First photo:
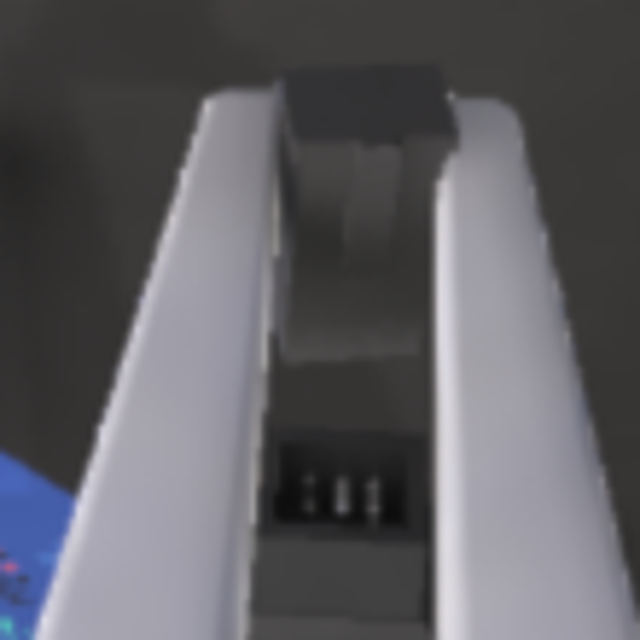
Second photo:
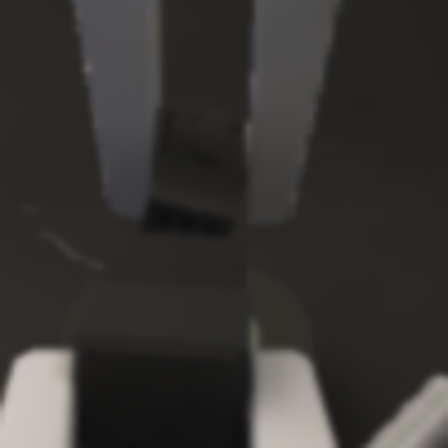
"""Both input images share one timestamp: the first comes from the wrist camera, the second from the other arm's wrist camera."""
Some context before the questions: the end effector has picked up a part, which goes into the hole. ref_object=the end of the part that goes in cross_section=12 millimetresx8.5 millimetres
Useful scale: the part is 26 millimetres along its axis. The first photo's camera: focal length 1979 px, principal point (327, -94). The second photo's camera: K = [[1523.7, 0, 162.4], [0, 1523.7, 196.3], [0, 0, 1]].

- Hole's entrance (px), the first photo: (342, 484)
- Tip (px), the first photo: (342, 324)
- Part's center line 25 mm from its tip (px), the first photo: (366, 114)
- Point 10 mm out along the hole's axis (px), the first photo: (346, 415)
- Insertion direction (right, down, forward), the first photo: [-0.03, 0.79, 0.61]
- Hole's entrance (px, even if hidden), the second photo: (179, 276)
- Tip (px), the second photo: (184, 233)
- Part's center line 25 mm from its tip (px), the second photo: (208, 146)
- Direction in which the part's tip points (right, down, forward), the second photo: [-0.15, 0.49, -0.86]
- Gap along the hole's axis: 16.8 mm
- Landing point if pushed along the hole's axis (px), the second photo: (172, 307)
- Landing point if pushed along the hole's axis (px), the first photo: (336, 442)
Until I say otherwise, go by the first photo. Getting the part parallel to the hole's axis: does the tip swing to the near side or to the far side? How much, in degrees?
Far side, 2 degrees
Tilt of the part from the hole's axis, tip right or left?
Left
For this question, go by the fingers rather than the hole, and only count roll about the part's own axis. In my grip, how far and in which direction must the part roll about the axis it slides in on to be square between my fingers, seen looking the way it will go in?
11° clockwise
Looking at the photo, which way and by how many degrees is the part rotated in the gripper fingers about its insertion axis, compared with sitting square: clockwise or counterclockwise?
counterclockwise, 11°
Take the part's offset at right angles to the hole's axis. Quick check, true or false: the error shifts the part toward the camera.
False
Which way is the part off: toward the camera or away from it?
Away from the camera, 4.6 mm.
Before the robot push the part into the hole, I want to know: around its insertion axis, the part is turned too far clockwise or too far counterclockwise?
Too far counterclockwise
